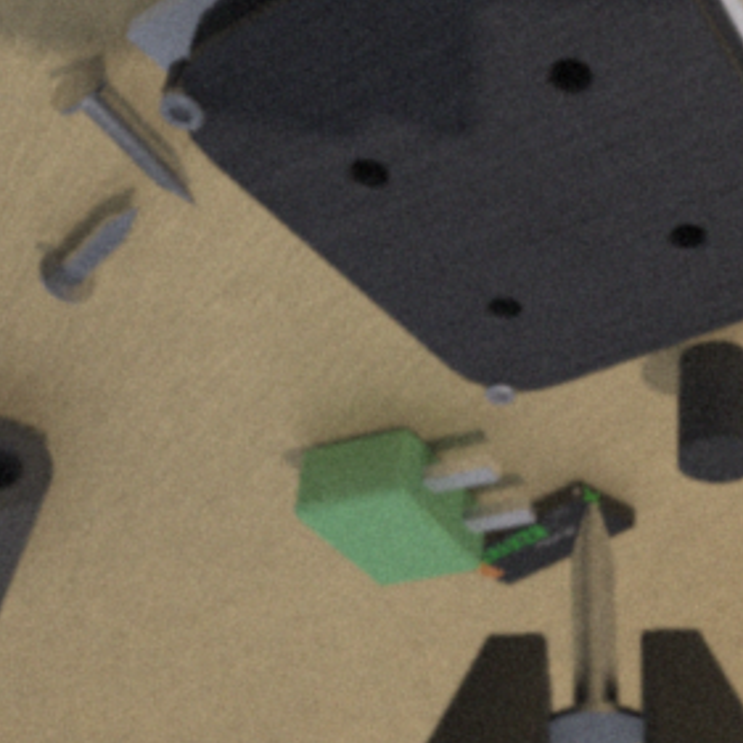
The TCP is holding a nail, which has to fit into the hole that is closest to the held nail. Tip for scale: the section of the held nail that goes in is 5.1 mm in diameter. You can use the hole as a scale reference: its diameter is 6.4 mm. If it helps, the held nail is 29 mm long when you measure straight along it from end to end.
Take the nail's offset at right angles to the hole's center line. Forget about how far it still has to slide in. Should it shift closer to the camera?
No
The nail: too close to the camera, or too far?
Too close
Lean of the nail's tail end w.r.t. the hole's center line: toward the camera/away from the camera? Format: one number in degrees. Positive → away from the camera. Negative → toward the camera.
-3
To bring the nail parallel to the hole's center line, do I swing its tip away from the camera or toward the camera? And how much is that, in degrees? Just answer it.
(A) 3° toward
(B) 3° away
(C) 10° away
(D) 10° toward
A
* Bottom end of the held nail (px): (592, 503)
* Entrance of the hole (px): (570, 79)
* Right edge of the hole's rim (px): (591, 79)
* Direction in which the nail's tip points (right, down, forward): [-0.03, -0.84, 0.55]
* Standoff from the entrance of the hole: 76 mm
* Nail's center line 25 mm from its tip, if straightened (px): (589, 707)
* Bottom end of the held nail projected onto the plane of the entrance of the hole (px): (598, 67)
